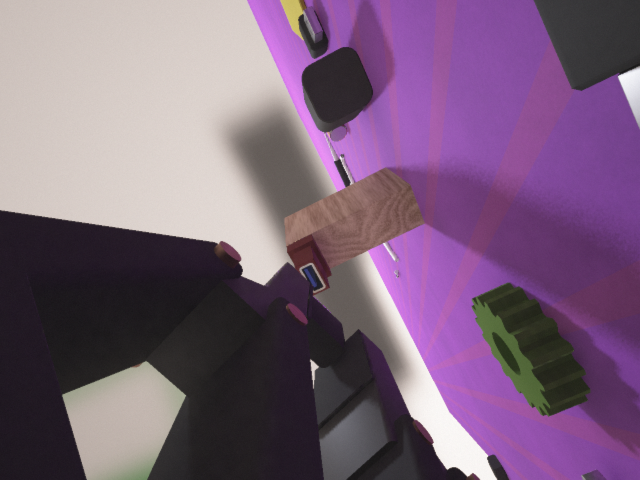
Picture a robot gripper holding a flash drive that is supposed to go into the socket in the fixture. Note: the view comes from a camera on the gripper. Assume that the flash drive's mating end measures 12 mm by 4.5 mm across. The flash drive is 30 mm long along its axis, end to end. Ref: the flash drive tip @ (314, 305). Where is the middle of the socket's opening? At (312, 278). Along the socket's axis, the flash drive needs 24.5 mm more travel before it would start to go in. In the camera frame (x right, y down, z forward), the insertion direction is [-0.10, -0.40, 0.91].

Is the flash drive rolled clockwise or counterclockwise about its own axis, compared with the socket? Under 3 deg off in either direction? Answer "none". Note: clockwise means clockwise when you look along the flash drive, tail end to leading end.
counterclockwise
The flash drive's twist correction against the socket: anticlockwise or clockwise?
The twist correction is clockwise.
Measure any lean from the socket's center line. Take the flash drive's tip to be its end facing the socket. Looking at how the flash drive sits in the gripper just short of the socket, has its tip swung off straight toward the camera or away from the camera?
Its tip has swung 16° away from the camera.
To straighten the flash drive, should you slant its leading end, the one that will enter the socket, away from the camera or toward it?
toward
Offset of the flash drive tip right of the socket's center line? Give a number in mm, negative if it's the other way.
-1.1
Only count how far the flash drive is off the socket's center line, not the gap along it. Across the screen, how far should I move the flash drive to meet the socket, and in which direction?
1.1 mm to the right
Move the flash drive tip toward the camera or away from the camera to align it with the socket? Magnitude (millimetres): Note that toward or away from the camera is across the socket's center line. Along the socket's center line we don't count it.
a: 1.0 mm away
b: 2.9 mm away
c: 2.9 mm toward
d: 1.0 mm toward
b
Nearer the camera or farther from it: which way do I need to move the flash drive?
Farther from it.
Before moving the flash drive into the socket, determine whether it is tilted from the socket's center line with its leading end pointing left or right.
right
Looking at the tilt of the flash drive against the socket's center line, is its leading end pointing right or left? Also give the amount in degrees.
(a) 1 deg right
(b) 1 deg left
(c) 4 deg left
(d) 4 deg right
d
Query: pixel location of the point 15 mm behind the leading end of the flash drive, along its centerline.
(314, 321)
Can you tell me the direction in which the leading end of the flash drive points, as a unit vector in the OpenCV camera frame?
[0.01, -0.15, 0.99]
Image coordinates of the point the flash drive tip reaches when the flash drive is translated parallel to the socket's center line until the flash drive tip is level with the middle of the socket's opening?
(309, 272)
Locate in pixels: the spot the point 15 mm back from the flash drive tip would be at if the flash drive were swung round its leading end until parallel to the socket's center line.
(319, 332)
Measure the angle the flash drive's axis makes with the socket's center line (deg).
17 deg
